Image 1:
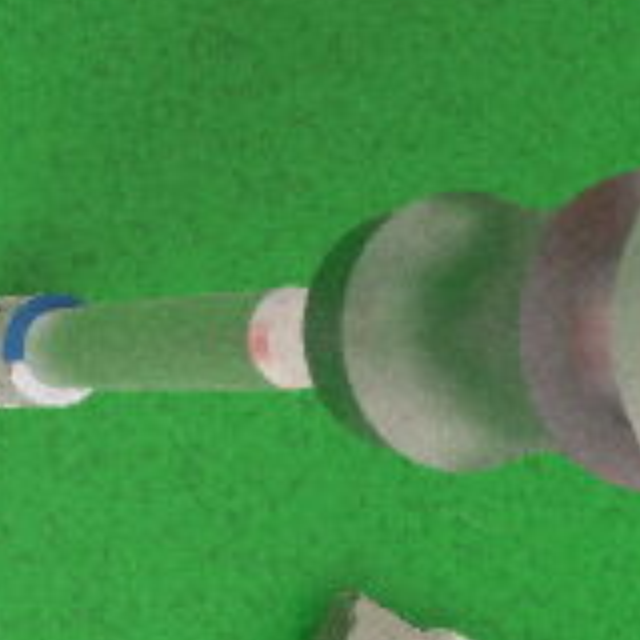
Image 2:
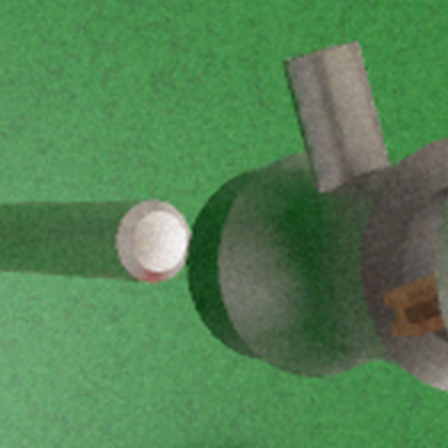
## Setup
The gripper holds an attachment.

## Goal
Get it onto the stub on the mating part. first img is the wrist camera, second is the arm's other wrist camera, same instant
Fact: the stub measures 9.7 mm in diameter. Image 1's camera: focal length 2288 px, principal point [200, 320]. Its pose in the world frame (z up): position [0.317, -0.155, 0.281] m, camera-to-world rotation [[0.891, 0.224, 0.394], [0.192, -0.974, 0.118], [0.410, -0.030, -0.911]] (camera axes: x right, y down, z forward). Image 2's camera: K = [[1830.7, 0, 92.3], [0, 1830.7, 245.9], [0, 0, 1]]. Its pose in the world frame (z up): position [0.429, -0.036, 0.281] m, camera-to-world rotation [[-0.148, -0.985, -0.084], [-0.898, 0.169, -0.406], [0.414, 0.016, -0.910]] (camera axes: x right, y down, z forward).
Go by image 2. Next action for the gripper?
Move the attachment 2 mm toward the top of the picture and 1 mm to the near side. Then push it straight on.
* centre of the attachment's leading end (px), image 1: [407, 331]
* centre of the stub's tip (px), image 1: [301, 337]
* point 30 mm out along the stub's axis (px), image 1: [467, 329]
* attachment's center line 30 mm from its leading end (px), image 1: [620, 330]
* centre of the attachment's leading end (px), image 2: [269, 264]
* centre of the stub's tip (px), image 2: [159, 241]
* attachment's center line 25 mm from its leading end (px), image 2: [409, 264]
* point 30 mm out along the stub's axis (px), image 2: [291, 245]
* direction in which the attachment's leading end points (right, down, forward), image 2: [-0.43, 0.01, 0.90]
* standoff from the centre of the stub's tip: 24 mm
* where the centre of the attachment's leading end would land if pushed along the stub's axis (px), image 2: [166, 259]
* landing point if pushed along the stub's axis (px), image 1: [280, 338]

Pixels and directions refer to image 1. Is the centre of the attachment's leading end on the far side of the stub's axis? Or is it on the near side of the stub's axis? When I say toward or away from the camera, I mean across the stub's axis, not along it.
near side
